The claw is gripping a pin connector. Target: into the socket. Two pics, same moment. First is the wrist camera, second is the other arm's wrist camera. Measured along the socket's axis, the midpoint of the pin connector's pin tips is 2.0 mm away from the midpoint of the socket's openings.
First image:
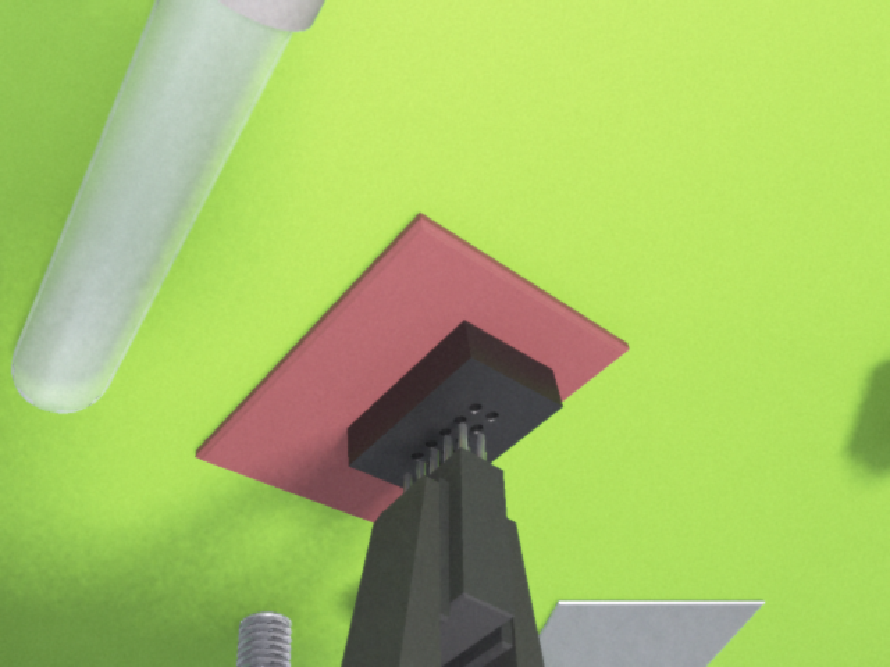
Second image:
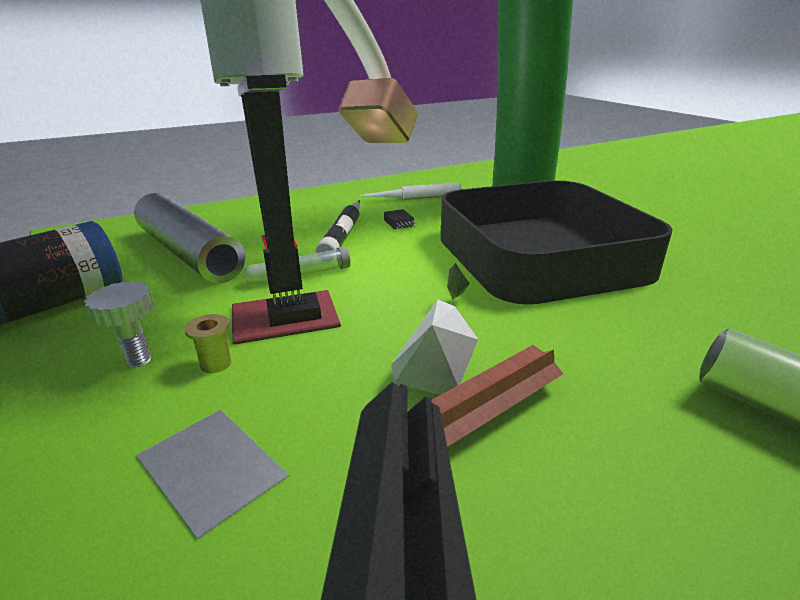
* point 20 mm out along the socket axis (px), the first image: [470, 548]
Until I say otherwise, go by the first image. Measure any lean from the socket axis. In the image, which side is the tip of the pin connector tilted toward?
Right
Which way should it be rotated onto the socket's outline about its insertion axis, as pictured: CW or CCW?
CW
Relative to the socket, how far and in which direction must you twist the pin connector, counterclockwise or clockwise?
Twist it 2.6° clockwise.
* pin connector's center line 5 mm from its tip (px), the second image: [286, 292]
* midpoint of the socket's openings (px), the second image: [292, 303]
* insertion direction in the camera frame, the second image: [0.01, 0.87, 0.50]
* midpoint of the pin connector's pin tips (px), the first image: [443, 456]
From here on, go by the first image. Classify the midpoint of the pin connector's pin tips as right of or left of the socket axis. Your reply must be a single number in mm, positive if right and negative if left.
-2.1
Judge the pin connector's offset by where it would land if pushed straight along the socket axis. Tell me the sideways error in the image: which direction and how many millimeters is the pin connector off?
Left, 2.1 mm
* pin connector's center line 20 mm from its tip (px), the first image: [443, 563]
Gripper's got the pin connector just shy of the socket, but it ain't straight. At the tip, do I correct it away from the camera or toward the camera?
Toward
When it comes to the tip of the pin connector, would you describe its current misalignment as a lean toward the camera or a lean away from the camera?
Away
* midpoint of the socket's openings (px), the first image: [454, 437]
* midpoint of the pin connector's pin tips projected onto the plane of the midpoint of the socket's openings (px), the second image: [287, 303]
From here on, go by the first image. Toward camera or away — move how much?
1.9 mm toward the camera.
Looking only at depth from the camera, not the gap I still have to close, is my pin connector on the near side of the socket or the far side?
It's on the far side.
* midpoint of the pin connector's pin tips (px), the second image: [287, 300]
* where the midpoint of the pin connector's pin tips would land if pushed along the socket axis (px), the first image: [442, 446]
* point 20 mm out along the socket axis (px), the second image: [288, 272]
